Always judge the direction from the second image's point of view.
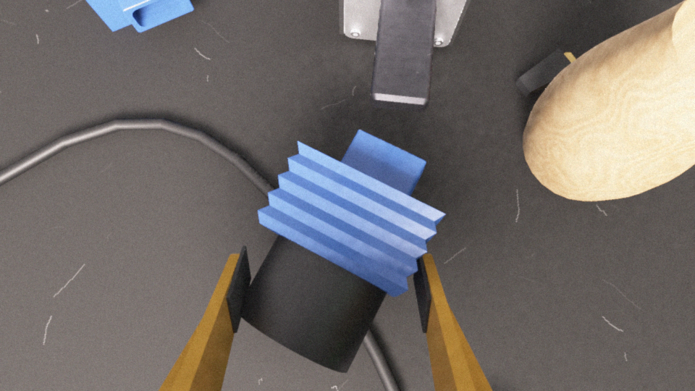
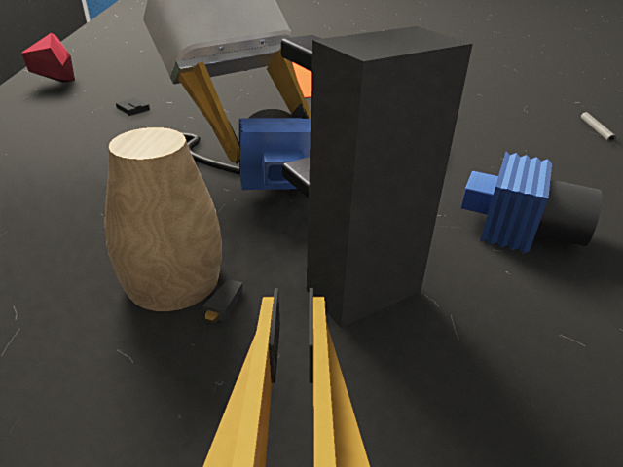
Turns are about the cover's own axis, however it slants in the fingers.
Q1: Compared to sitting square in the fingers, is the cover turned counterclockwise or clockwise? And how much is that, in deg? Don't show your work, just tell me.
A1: clockwise, 4°
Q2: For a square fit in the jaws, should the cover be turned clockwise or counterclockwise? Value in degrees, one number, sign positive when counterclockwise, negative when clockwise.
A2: 4
